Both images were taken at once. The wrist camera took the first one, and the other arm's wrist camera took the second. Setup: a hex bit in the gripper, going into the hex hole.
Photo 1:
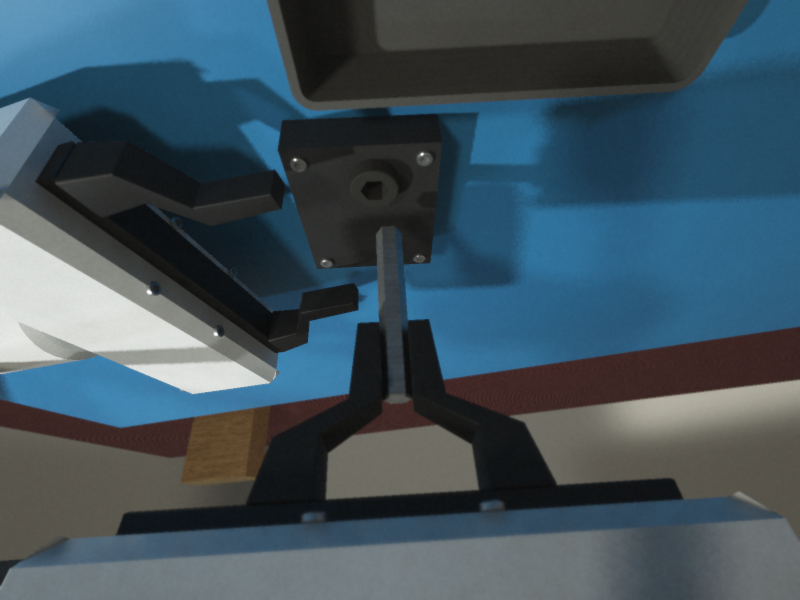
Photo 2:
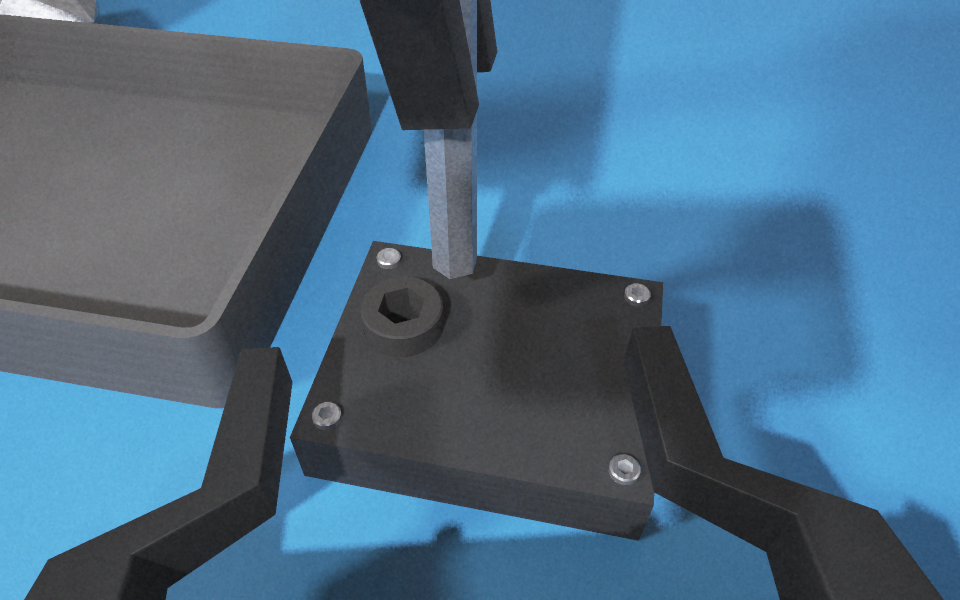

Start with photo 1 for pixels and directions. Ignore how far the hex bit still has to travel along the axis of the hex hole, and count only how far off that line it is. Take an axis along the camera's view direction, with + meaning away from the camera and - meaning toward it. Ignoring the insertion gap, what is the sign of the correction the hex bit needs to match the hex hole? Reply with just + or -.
-

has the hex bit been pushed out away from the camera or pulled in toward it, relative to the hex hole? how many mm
pushed out away from the camera, 10 mm

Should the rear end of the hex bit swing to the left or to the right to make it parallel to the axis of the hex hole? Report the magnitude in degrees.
0 degrees

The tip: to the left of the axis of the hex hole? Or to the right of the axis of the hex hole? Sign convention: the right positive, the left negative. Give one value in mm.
4

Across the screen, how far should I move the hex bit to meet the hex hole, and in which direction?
4 mm to the left

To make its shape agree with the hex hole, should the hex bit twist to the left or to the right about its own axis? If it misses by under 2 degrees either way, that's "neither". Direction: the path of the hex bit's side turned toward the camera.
neither

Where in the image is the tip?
[388, 232]

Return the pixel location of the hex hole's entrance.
[374, 190]

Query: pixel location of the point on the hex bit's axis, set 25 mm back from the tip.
[391, 291]

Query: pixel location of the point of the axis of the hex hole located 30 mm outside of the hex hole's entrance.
[376, 260]

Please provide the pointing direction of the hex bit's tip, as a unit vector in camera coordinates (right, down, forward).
[-0.06, -0.86, 0.51]

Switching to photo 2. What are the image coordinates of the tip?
[455, 264]

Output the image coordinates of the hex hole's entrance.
[401, 305]

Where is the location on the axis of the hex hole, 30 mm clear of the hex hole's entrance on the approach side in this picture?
[387, 191]

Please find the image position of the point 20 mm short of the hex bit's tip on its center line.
[452, 184]

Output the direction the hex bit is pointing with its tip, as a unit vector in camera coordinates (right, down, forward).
[0.01, 0.66, 0.75]

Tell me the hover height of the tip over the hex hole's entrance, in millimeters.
10

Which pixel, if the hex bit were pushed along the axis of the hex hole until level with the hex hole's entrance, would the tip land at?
[456, 298]

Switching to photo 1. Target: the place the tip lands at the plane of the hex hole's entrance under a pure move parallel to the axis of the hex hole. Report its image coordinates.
[387, 211]

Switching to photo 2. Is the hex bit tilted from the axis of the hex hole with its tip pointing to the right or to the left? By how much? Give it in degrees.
0 degrees

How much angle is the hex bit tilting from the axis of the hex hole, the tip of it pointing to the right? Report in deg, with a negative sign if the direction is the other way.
0
